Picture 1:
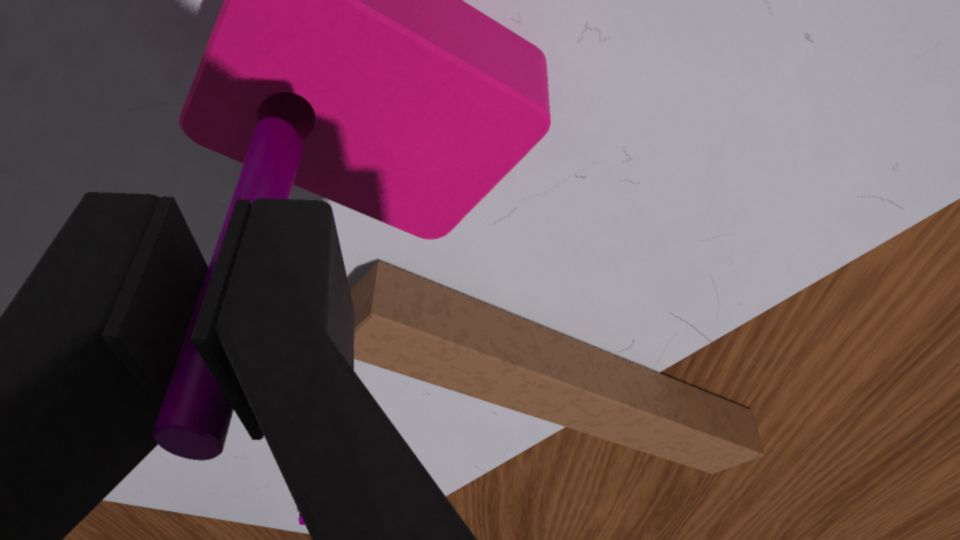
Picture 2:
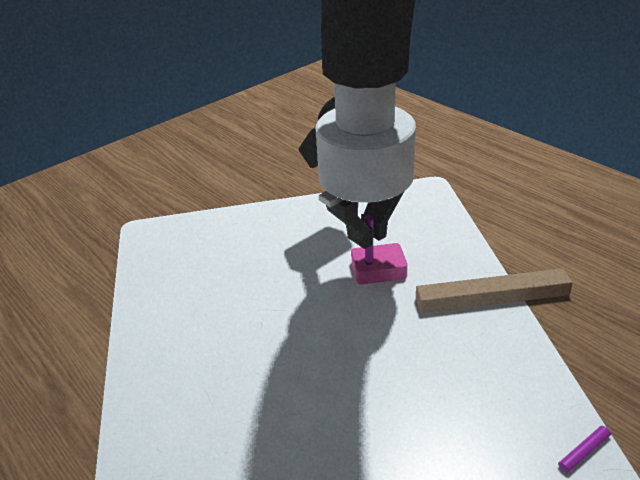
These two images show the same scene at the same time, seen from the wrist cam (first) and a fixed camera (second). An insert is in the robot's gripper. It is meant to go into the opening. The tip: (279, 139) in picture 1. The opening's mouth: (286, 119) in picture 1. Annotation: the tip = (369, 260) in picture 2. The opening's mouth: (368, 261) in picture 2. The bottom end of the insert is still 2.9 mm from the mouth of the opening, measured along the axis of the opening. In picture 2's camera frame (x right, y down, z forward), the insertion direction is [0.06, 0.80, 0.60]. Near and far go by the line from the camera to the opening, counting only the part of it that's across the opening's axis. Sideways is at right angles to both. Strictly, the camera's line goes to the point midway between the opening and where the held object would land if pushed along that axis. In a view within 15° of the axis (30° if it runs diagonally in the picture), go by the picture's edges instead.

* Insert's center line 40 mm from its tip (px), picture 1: (206, 383)
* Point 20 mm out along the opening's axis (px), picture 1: (256, 220)
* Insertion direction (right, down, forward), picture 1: [0.01, -0.80, 0.60]
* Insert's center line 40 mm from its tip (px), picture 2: (368, 224)
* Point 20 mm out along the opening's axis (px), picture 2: (368, 244)
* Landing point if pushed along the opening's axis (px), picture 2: (369, 262)
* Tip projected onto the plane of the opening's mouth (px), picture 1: (283, 126)
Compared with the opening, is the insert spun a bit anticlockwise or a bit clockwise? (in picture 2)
anticlockwise
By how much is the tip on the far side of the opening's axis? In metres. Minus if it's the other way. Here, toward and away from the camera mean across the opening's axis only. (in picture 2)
-0.002
